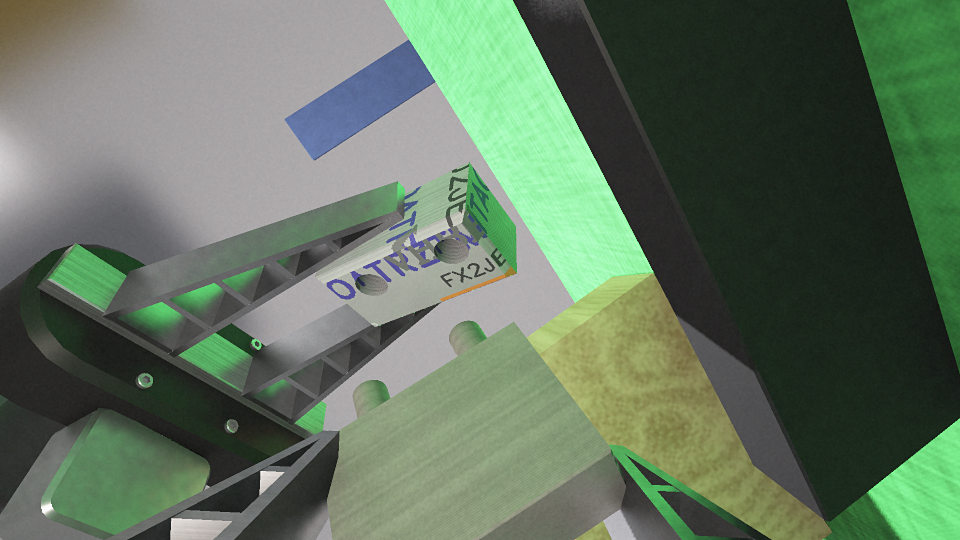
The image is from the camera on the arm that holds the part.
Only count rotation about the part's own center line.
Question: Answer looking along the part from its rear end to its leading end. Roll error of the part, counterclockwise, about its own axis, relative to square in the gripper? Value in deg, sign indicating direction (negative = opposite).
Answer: 26.8

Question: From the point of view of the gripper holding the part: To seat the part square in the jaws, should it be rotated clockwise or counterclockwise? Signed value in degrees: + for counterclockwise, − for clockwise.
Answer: -26.8
